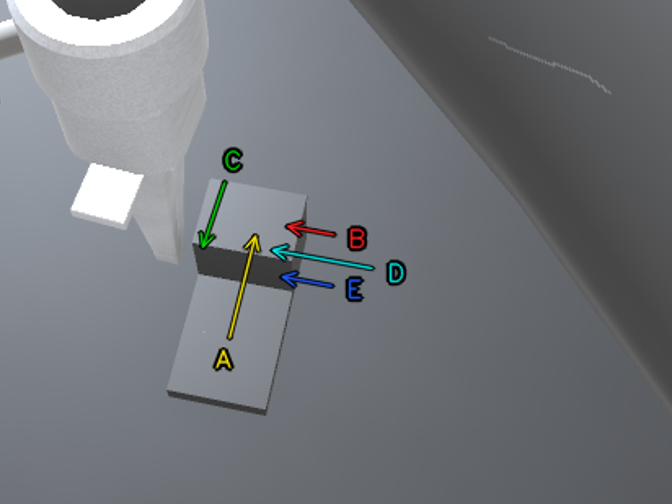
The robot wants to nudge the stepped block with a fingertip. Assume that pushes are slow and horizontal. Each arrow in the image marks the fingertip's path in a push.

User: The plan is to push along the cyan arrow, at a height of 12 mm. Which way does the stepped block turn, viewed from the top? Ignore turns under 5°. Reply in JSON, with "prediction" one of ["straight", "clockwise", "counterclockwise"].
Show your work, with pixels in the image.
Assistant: The push goes from (372, 268) to (273, 250).
In the image, it goes mostly left.
The center of mass is at (246, 267). Projected to the push's height, it's at (247, 273).
The push's line passes above the center of mass.
Pushing left, above the center of mass, turns it counterclockwise.
Answer: {"prediction": "counterclockwise"}
